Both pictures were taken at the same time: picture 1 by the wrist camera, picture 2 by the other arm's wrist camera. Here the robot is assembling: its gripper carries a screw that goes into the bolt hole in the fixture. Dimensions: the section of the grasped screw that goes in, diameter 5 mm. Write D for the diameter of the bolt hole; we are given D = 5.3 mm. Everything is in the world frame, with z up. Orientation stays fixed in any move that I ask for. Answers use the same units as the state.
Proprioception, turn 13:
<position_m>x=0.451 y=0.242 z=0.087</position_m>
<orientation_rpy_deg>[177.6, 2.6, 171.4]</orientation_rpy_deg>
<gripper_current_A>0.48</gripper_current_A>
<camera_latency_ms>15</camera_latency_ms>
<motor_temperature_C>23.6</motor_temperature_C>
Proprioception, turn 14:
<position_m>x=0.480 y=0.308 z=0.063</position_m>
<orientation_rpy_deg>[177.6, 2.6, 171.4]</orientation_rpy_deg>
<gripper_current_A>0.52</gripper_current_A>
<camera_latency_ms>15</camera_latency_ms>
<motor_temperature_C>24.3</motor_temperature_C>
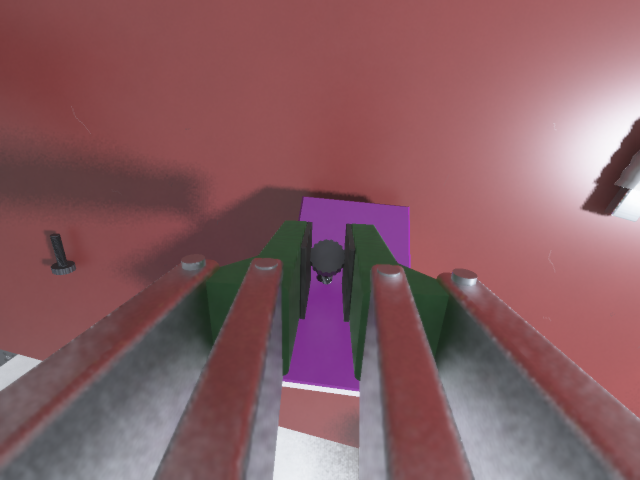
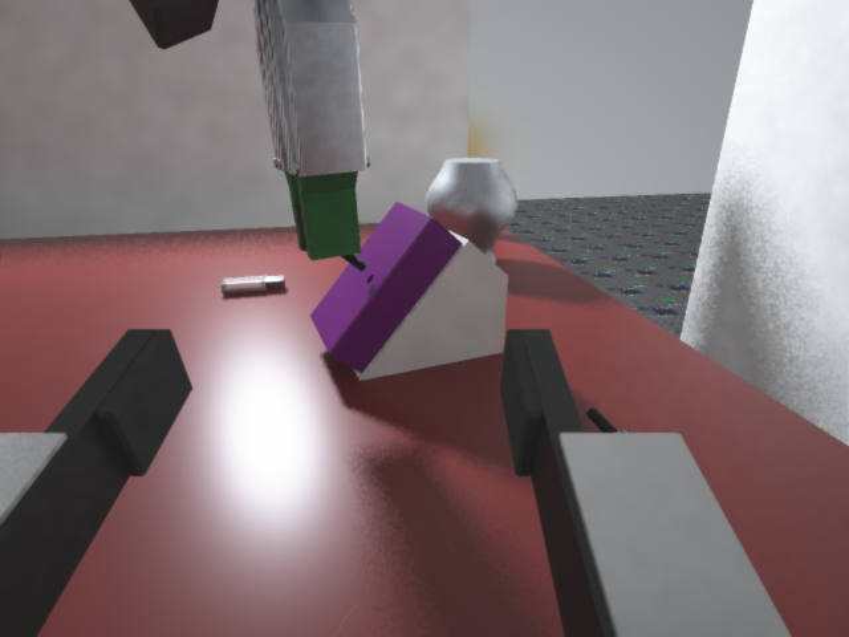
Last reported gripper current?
0.52 A
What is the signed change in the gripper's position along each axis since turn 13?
x=0.029 y=0.066 z=-0.024
